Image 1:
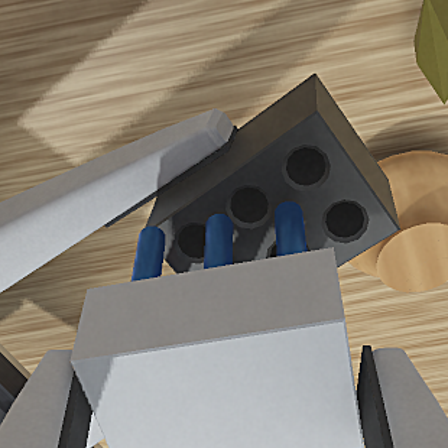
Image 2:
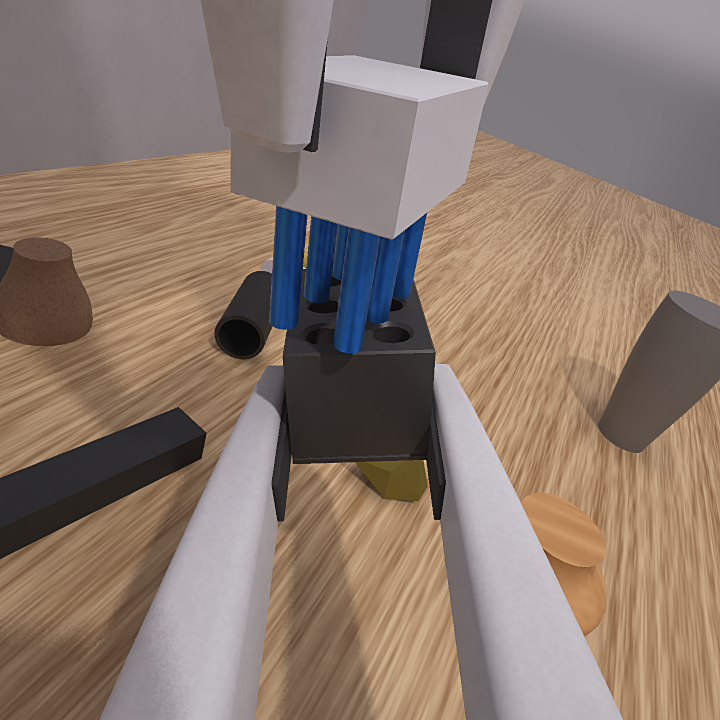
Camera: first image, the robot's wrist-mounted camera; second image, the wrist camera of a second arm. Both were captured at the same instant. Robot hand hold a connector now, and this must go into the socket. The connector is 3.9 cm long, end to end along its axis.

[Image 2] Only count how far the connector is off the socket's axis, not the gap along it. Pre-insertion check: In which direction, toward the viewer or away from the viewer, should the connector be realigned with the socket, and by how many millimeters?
Away from the viewer, 7.7 mm
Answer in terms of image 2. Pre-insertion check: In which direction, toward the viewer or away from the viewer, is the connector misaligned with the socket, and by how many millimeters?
Toward the viewer, 7.7 mm
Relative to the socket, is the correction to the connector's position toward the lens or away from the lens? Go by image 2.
Away from the lens
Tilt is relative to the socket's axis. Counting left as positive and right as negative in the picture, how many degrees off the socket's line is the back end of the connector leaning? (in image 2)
-8.5°
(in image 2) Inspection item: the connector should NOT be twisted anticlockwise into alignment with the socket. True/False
False
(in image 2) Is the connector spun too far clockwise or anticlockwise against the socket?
clockwise
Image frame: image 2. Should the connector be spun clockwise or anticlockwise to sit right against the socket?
anticlockwise
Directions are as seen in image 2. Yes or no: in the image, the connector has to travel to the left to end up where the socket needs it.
No
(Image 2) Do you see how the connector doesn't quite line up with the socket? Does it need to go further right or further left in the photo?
It needs to go further right.
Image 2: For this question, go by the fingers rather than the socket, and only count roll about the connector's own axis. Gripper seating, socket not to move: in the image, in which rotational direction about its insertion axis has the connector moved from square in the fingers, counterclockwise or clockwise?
Counterclockwise
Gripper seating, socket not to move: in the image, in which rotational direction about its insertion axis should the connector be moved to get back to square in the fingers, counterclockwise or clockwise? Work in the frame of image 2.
Clockwise
